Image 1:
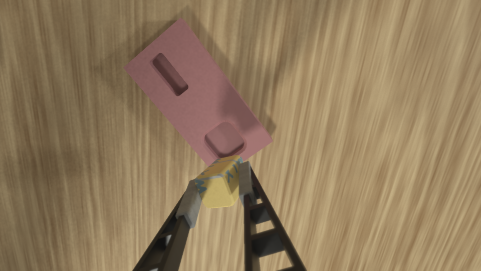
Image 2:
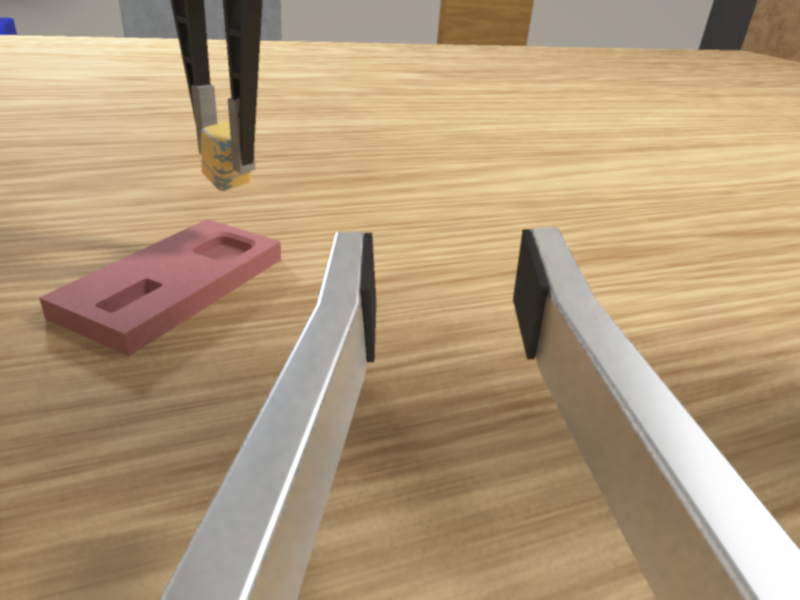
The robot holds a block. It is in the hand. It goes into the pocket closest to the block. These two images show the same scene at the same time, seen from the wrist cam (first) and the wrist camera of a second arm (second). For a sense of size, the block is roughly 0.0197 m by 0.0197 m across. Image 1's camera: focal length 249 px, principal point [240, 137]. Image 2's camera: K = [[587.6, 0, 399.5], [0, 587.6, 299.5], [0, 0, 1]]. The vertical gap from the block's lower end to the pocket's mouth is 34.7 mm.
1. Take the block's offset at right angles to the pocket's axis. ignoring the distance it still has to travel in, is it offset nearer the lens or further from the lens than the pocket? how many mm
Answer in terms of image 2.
further from the lens, 8.5 mm
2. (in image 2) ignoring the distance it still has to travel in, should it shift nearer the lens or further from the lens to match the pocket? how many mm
nearer the lens, 8.5 mm
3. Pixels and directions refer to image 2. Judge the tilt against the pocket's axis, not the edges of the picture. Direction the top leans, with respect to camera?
Toward the camera.
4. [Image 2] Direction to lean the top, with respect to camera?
Away from the camera.
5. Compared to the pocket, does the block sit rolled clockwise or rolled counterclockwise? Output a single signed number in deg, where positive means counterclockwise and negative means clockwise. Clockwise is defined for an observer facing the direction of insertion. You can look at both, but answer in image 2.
-17
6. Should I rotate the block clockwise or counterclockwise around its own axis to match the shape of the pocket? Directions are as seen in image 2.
counterclockwise
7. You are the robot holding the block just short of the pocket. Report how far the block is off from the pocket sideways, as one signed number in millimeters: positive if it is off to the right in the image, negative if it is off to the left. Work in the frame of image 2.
+5.0 mm
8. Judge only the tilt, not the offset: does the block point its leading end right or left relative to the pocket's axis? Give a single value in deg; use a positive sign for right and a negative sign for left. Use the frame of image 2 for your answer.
-5
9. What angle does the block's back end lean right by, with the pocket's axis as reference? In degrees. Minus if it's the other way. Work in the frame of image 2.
5
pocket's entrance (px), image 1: [224, 142]
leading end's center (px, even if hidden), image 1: [232, 170]
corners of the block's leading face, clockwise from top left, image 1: [215, 160], [240, 155], [249, 181], [225, 185]
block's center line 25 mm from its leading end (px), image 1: [214, 191]
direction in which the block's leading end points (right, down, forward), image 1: [0.37, -0.32, 0.87]
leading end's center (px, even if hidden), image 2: [226, 176]
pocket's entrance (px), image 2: [222, 245]
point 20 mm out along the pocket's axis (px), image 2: [219, 210]
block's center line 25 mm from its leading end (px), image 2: [228, 136]
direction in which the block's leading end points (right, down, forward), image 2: [-0.25, 0.62, 0.74]
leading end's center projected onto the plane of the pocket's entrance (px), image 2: [231, 237]
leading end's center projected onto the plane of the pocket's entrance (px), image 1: [234, 150]
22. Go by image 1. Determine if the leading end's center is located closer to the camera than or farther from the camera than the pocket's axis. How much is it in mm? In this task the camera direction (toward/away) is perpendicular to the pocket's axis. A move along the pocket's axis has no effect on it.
farther, 5.4 mm
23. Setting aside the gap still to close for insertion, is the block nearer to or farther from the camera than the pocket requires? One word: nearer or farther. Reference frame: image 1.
farther
